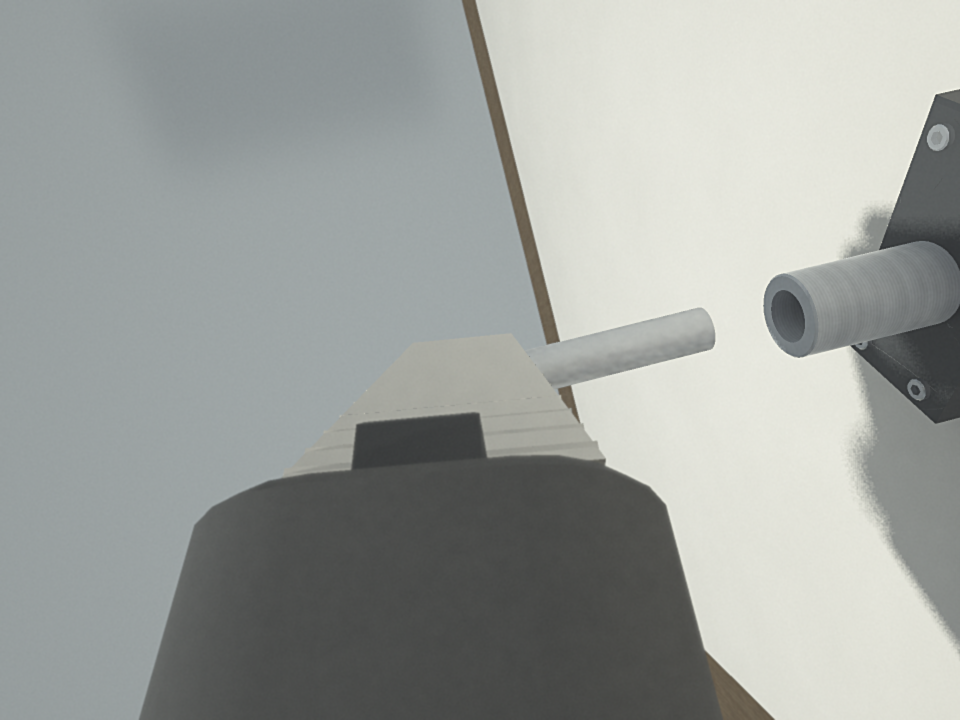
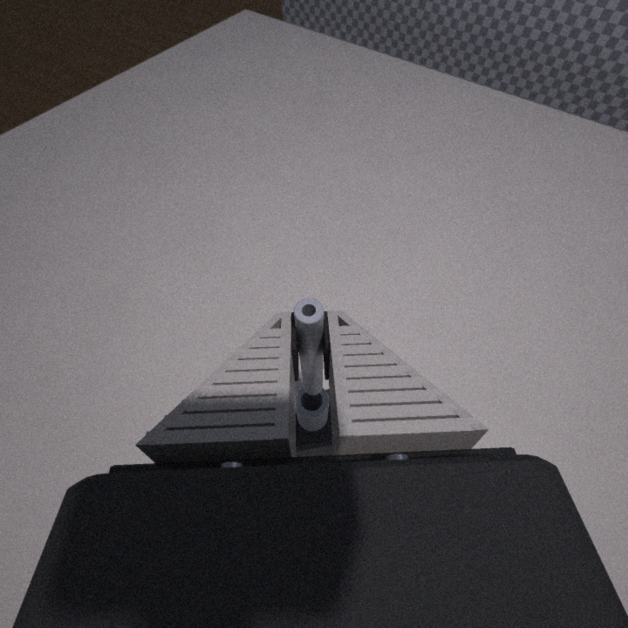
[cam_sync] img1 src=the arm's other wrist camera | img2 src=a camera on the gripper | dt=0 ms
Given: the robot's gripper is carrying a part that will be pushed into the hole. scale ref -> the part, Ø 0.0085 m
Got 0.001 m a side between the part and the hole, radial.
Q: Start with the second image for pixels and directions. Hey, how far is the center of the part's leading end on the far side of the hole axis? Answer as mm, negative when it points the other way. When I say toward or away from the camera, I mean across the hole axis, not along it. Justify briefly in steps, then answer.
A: The second image: tip at (313, 385), hole at (311, 400)
The first image: tip at (704, 328), hole at (787, 316)
Let g be the gap along the axis, d the offset away from the second image's camera, and s the offset to the right in the second image
s ≈ 0.8 mm
In the second image it looks 6.1 mm out along the axis: 0.29 g + 0.96 d - 0.01 s = 6.1
In the first image it looks 14.2 mm out along the axis: 0.85 g + 0.32 d - 0.42 s = 14.2
Solving: g = 16.6 mm, d = 1.4 mm
Answer: 1.4
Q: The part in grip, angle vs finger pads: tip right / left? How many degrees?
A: 0°
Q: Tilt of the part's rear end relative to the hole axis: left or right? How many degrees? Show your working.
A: Tip at (313, 385)
50 mm back along its center line: (310, 332)
If it were straight, that would be at (311, 332)
The difference has a component of 1.4 px left
At about 3.19 px/mm, that's 1.4 / 3.19 = 0.4 mm
Its rear end leans asin(0.4 / 50) = 0° that way
Answer: 0°
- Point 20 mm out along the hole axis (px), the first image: (689, 340)
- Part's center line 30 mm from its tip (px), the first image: (553, 366)
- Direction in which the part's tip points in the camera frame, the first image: [0.97, -0.24, 0.06]
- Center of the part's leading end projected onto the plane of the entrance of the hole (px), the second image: (313, 397)
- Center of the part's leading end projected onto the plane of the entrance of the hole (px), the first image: (784, 309)
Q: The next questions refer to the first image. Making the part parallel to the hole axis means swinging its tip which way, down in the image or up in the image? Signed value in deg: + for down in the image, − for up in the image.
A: 0
